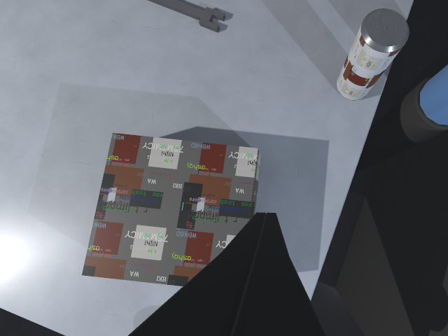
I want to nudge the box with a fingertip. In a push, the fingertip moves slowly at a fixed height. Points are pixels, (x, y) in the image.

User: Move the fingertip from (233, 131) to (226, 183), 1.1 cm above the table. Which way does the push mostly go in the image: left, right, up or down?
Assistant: down

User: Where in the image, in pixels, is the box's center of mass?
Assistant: (182, 208)

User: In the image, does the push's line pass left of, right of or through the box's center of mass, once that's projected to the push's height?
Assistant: Right of it

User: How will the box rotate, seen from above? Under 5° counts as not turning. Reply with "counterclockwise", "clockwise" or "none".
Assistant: clockwise
